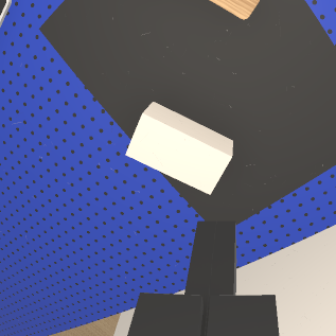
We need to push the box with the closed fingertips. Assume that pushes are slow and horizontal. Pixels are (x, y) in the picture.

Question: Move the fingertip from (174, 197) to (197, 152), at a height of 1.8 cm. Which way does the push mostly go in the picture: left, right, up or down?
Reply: up

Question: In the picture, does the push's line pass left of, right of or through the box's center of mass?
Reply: Right of it

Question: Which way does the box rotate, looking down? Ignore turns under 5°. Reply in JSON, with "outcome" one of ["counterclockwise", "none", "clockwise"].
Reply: {"outcome": "counterclockwise"}
